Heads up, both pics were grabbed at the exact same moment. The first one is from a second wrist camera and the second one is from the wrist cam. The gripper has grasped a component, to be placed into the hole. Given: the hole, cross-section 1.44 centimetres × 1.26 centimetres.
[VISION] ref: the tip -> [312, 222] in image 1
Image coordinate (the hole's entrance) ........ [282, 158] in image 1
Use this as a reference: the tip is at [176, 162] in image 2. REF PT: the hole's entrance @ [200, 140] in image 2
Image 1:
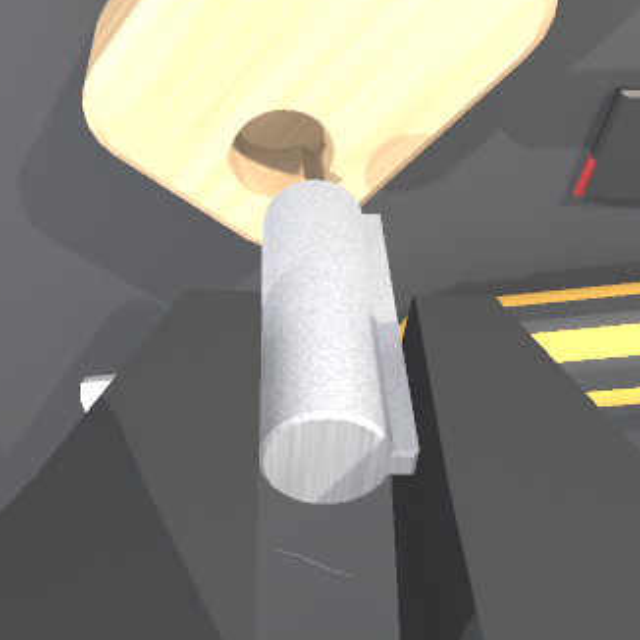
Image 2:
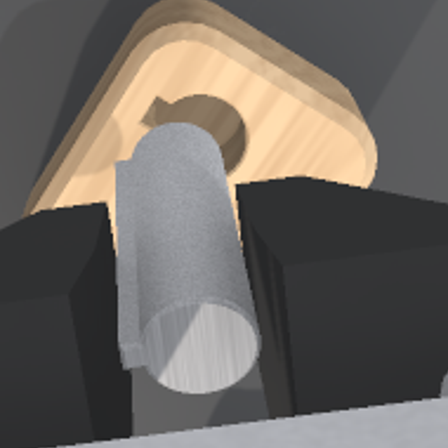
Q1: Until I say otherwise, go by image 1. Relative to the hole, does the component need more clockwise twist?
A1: Yes.

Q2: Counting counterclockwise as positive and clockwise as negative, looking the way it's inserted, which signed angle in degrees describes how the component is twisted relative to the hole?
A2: 39°
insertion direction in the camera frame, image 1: [0.00, -0.75, 0.66]
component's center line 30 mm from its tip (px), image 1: [322, 401]
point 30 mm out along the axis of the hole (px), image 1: [295, 332]
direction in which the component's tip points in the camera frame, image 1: [0.05, -0.68, 0.73]

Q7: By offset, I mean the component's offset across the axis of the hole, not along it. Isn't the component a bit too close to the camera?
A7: No

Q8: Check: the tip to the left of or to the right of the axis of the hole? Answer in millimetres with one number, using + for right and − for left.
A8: 3

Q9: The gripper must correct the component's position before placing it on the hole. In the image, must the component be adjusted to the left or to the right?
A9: To the left
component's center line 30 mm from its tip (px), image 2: [194, 302]

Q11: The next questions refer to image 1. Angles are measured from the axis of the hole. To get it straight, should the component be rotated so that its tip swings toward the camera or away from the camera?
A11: Toward the camera
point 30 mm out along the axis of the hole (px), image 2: [207, 238]
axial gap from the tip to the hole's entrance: 11 mm

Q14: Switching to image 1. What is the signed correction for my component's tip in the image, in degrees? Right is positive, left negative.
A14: -2°
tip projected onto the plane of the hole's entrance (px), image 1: [306, 168]
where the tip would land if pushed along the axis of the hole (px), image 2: [176, 132]

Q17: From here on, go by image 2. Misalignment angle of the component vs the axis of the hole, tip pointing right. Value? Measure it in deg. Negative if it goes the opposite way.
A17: -3
